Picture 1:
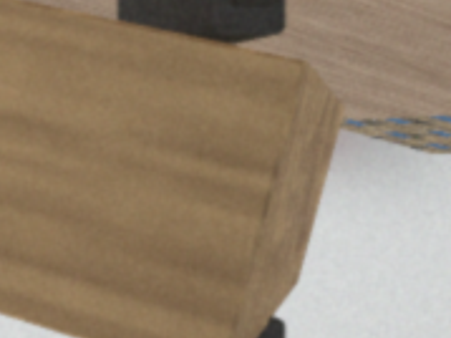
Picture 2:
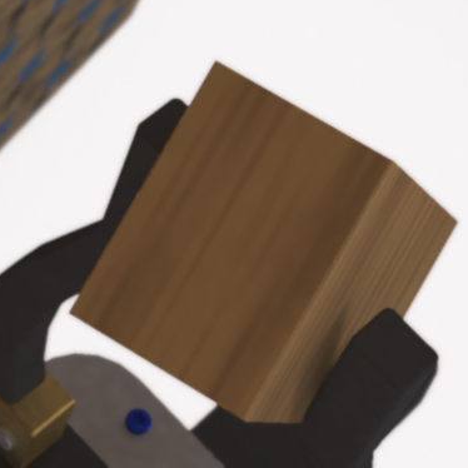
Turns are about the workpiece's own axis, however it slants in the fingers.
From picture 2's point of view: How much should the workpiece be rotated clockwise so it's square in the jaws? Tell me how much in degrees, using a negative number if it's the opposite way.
14.4

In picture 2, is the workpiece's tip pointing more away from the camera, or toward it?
toward

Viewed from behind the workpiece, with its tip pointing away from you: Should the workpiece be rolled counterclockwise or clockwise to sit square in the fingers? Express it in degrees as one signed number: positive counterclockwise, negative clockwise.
14.4

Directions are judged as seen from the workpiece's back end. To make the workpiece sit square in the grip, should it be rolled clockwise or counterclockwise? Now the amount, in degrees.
14.4° counterclockwise

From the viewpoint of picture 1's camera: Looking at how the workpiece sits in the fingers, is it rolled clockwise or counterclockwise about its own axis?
clockwise
